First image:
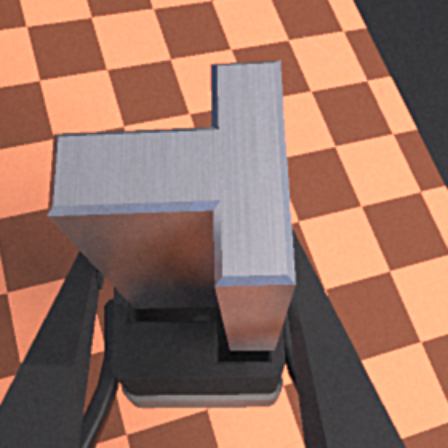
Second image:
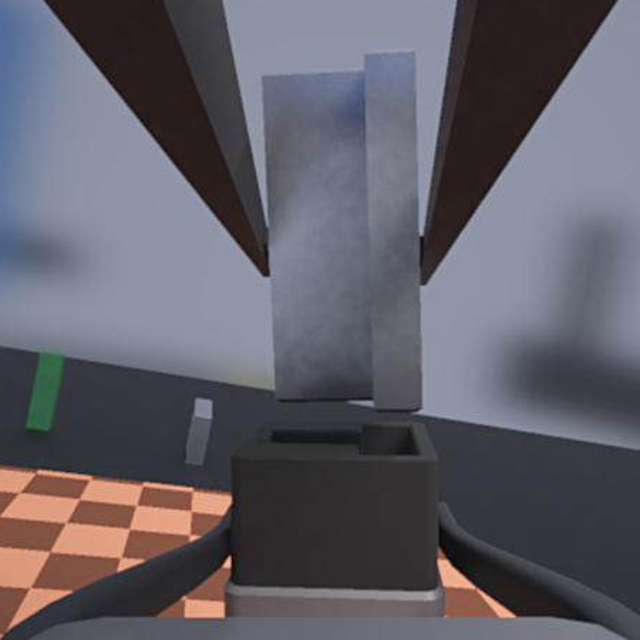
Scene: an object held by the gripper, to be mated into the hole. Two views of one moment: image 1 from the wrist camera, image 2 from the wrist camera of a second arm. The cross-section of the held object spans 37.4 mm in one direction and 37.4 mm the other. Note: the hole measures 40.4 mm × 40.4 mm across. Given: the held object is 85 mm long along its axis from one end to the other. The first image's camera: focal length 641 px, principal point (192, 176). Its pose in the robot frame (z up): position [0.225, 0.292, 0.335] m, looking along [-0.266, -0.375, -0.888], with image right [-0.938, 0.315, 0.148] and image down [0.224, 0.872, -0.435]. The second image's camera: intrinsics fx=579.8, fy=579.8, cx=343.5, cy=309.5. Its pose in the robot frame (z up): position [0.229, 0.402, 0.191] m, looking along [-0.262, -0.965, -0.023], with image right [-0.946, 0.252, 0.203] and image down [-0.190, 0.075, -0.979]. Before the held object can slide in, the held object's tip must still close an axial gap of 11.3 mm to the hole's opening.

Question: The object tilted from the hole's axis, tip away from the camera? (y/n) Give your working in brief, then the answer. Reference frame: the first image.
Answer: If it were straight, the object would be seen about 18° from end-on
It's seen about 13° from end-on
Its tail end leans 18 - 13 = 5° toward the camera, so its tip points away from the camera
=> Yes
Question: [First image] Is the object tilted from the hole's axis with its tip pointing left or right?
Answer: Right
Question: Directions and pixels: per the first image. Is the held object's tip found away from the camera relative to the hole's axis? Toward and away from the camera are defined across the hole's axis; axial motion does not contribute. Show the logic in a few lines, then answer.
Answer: The first image: tip at (203, 282), hole at (196, 291)
The second image: tip at (348, 396), hole at (339, 436)
Let g be the gap along the axis, d the offset away from the first image's camera, and s the offset to the right in the first image
s ≈ 2.3 mm
In the first image it looks 2.2 mm out along the axis: 0.3 g + 0.95 d - 0.02 s = 2.2
In the second image it looks 10.8 mm out along the axis: 0.98 g + 0.2 d + 0.01 s = 10.8
Solving: g = 11.2 mm, d = -1.2 mm
=> No
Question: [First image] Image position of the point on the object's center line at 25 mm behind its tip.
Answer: (196, 260)
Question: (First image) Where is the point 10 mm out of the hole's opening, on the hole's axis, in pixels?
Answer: (194, 280)
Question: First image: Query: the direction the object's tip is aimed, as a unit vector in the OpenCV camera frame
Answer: [0.08, 0.37, 0.93]
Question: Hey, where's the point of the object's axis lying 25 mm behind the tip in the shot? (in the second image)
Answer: (345, 304)
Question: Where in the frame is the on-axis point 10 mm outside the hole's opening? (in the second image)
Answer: (339, 400)
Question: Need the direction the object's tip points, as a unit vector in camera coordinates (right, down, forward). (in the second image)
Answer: [0.03, 1.00, 0.09]
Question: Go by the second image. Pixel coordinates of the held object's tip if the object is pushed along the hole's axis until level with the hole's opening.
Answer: (348, 437)
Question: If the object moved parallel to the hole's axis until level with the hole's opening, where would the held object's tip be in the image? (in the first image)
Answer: (204, 294)
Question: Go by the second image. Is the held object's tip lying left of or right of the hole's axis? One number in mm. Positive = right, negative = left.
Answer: 2.4
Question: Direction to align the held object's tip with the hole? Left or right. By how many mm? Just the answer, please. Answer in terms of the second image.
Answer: 2.4 mm left
